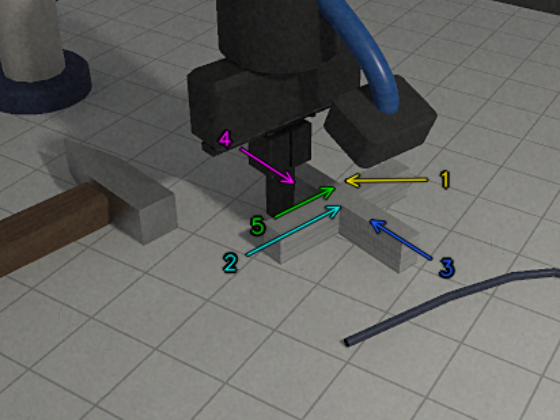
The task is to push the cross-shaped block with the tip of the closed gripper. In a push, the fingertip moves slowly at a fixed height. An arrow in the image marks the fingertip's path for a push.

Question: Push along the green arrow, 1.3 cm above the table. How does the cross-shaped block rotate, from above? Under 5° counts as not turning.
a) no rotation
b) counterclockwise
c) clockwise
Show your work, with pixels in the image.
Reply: The push goes from (275, 217) to (332, 188).
In the image, it goes mostly right.
The center of mass is at (339, 208).
The push's line passes above the center of mass.
Pushing right, above the center of mass, turns it clockwise.
Answer: c
